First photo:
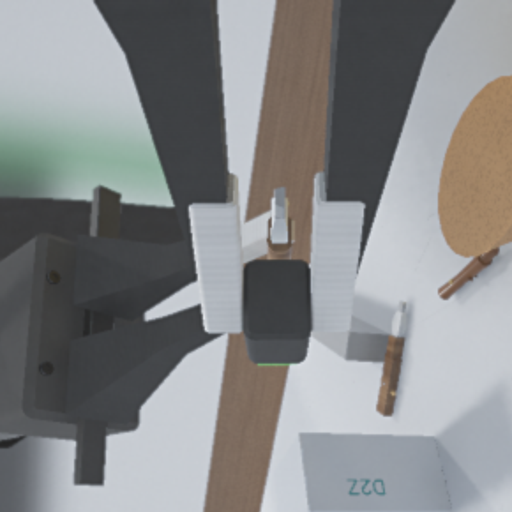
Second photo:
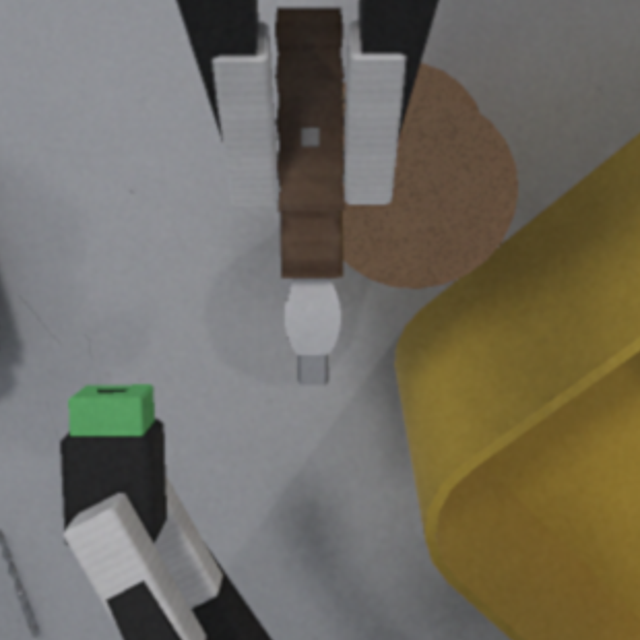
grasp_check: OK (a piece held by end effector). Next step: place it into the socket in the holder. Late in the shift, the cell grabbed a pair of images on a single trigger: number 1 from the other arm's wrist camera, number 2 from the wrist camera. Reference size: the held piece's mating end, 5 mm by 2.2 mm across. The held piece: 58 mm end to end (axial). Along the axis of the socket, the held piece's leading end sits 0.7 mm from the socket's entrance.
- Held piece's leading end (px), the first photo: x=279, y=197
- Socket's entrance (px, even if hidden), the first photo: x=277, y=338
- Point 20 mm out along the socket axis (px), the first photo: x=277, y=362
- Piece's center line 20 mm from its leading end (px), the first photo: x=279, y=237
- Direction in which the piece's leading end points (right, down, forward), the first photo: [-0.02, -0.17, -0.98]
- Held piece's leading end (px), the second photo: x=313, y=383
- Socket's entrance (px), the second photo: x=112, y=390
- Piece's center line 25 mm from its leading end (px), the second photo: x=311, y=227
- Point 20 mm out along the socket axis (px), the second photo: x=107, y=266
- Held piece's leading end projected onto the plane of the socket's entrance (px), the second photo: x=313, y=388
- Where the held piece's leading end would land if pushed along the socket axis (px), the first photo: x=279, y=195
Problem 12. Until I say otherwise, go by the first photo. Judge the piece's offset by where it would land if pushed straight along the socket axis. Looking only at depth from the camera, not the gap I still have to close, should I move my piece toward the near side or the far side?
Toward the near side.
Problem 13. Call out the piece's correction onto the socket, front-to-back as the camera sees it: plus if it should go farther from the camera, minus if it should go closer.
-32 mm
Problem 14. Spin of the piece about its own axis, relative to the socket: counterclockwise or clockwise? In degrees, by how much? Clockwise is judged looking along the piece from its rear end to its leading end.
1° counterclockwise
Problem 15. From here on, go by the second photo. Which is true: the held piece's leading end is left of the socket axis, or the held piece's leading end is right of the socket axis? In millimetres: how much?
32 mm right
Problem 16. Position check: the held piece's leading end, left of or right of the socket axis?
Right
